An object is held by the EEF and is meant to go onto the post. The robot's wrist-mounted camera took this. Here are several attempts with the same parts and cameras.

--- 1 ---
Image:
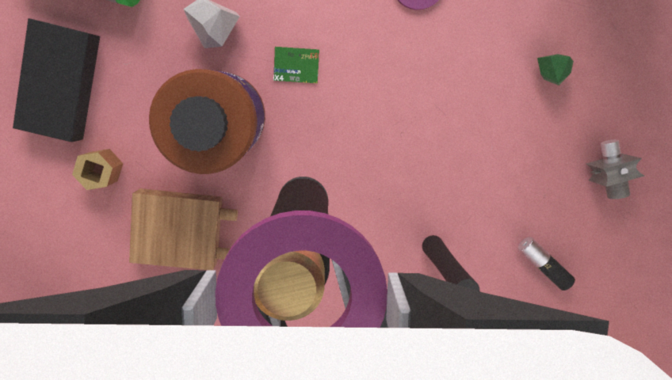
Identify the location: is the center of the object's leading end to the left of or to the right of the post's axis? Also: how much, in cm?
right, 0.37 cm
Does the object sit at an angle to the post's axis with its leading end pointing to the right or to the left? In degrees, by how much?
left, 2.2 degrees
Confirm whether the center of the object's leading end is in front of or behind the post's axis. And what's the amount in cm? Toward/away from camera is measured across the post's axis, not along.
in front, 0.10 cm

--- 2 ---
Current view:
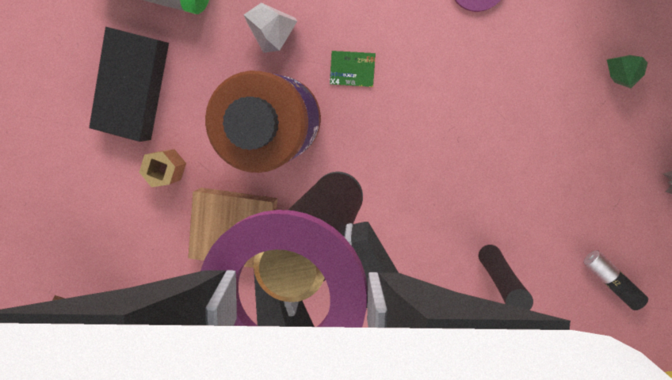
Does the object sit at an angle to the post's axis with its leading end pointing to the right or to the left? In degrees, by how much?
0.0 degrees
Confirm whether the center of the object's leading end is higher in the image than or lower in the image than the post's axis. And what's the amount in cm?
lower, 0.44 cm

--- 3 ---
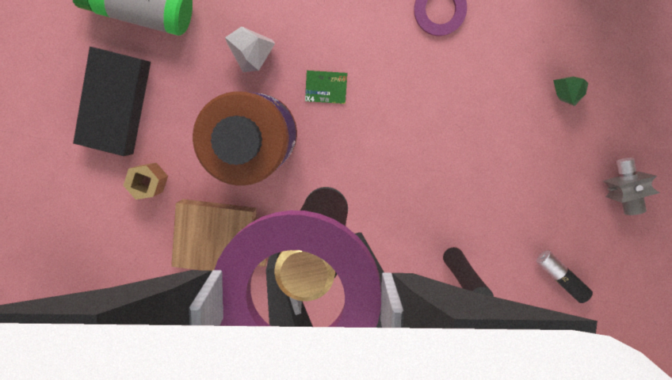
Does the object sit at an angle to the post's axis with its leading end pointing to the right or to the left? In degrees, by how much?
right, 1.1 degrees
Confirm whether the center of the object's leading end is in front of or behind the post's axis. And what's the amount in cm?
in front, 0.63 cm

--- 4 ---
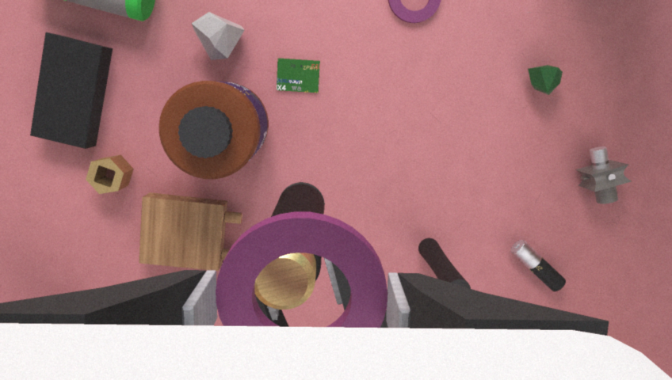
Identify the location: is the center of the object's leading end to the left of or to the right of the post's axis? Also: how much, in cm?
right, 0.55 cm
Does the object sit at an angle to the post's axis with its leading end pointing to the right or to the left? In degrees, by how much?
left, 1.2 degrees
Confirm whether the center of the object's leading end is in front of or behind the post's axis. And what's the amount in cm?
in front, 0.69 cm

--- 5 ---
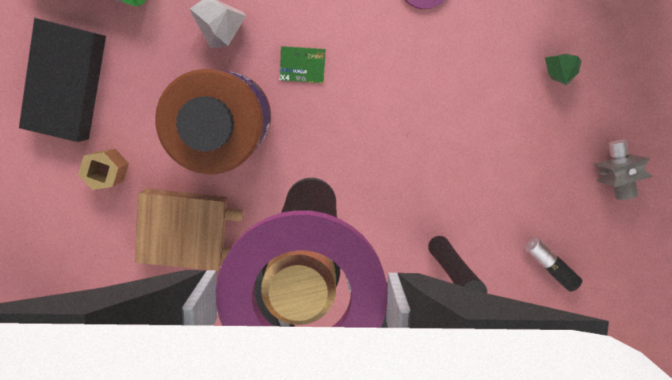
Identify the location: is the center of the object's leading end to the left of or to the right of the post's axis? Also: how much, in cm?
right, 0.10 cm
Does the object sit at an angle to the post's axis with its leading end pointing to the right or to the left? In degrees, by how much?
right, 0.3 degrees
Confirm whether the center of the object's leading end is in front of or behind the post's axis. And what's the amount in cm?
in front, 0.09 cm

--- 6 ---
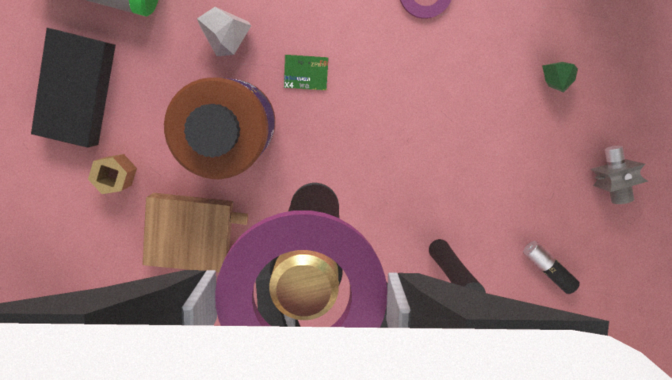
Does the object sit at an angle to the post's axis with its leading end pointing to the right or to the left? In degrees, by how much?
left, 3.4 degrees
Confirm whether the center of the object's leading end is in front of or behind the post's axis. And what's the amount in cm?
in front, 0.38 cm
